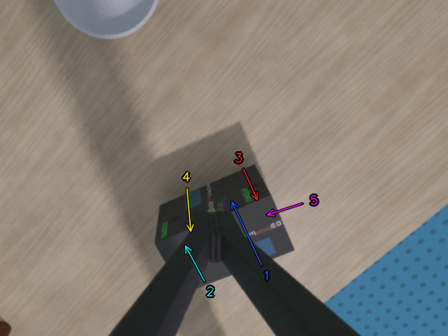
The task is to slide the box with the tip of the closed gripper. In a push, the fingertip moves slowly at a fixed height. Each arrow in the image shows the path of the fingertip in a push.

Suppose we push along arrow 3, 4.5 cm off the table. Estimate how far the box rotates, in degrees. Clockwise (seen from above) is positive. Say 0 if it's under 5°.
18
